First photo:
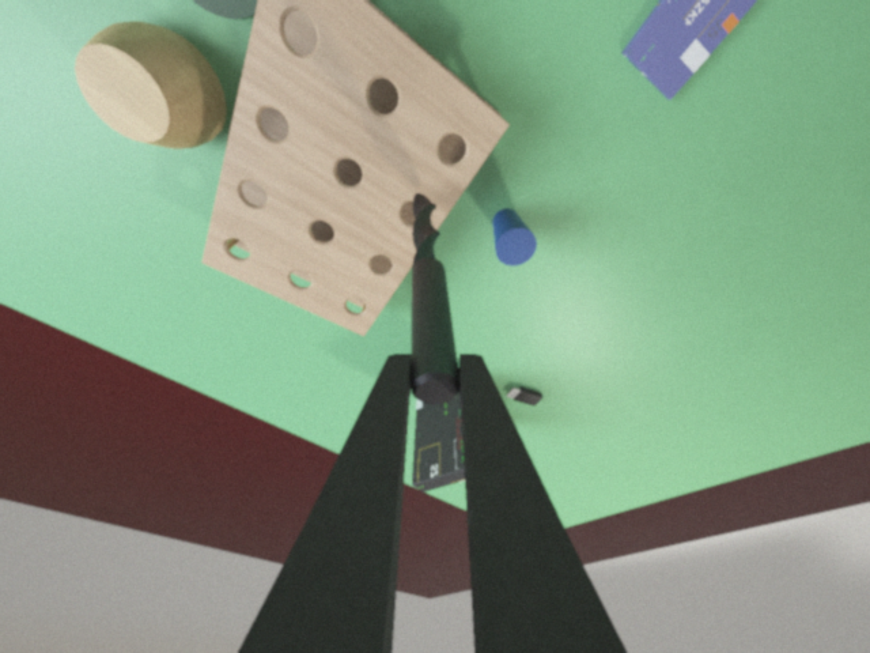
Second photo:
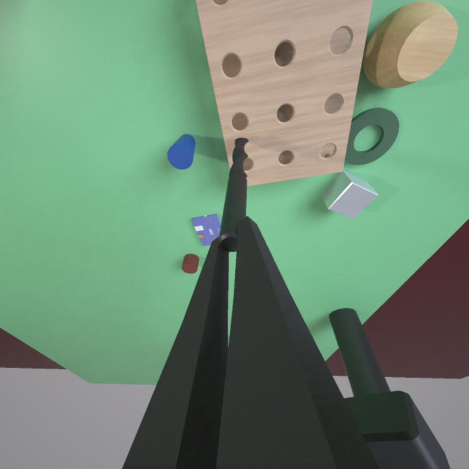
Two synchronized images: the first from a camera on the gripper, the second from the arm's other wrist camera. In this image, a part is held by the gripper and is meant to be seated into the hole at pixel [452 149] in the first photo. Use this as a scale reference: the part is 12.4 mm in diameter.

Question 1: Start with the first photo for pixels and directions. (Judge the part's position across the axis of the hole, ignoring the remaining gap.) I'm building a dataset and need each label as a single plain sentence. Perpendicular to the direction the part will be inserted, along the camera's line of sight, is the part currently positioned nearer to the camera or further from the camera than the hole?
It is positioned further from the camera.

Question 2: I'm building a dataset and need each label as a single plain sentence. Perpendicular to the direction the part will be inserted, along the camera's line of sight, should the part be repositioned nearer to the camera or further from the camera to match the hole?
It should be repositioned nearer to the camera.

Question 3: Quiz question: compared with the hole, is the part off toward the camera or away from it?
Away from it

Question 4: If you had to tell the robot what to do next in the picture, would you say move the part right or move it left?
I'd say move it right.

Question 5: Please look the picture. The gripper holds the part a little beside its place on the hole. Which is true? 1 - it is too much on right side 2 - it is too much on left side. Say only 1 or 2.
2

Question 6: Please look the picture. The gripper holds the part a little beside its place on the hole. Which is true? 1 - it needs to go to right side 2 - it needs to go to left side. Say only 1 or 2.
1

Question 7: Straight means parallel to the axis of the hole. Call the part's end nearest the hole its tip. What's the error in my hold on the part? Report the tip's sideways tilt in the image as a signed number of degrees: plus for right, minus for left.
-3°

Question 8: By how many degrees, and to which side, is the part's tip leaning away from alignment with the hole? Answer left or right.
3 degrees, left
